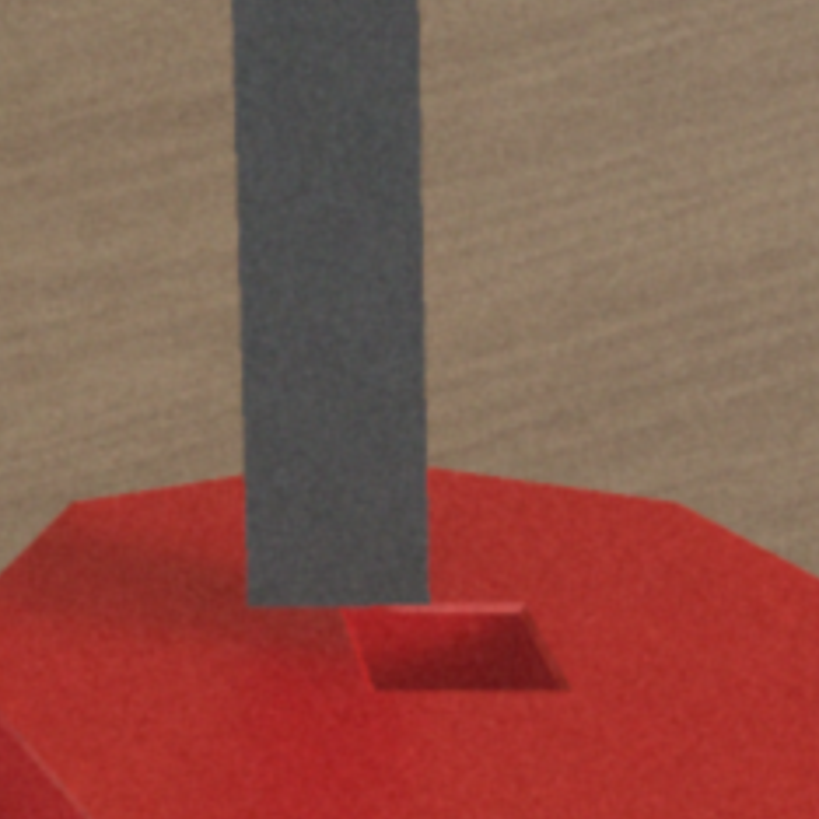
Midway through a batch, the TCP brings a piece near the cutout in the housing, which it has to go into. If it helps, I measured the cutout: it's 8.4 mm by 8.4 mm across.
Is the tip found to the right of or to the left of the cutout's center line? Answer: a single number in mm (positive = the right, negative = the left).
-5.4
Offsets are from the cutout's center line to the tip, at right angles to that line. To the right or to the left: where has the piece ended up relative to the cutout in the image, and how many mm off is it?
To the left, 5.4 mm
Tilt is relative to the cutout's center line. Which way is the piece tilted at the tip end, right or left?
Right
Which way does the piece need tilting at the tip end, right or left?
Left
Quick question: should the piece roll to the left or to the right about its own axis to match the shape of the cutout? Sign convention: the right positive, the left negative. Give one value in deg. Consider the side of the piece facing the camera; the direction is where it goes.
7
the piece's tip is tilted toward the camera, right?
yes
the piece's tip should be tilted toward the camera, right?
no
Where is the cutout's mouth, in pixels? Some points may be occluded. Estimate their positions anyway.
(450, 645)
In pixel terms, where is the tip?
(335, 585)
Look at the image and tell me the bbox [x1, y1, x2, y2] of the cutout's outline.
[346, 606, 563, 687]
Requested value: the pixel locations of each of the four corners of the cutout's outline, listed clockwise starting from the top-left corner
(346, 606), (519, 606), (563, 687), (375, 687)
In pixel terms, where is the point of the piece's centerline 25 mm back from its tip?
(323, 40)
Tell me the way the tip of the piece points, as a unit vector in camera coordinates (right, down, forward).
[0.04, 0.99, 0.10]
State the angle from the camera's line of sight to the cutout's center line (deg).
64 degrees
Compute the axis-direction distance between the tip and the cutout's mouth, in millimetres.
3.0 mm
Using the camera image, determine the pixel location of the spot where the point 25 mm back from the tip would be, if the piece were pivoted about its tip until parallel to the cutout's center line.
(362, 49)
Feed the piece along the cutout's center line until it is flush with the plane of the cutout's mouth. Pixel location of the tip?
(332, 644)
